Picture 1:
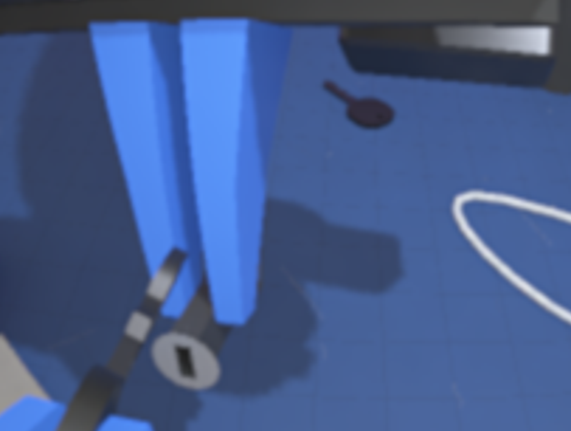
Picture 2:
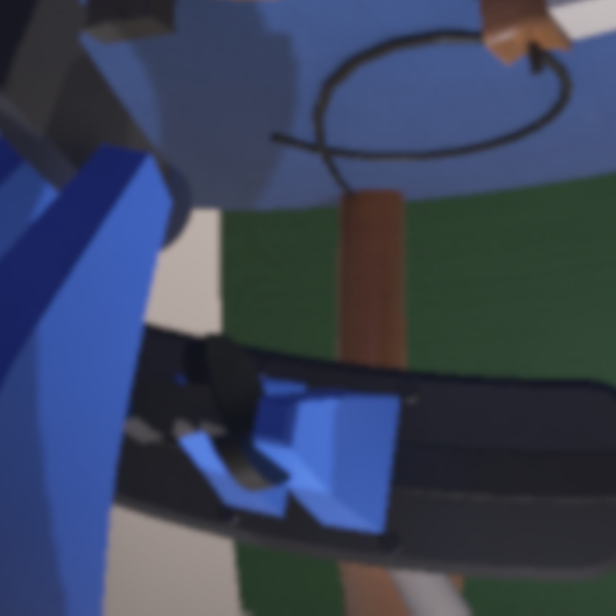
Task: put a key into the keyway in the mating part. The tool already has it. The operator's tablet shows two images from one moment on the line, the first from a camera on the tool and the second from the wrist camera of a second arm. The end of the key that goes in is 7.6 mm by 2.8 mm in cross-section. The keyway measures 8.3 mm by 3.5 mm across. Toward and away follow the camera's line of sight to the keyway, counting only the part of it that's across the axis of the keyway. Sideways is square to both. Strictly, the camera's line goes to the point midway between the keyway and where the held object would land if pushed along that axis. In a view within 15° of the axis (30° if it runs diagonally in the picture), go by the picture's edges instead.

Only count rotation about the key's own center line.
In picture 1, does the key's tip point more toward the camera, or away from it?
Away
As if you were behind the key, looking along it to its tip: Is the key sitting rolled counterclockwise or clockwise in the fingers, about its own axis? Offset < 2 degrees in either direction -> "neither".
Clockwise
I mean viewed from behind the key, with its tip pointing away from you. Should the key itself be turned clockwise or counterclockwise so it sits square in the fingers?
Counterclockwise
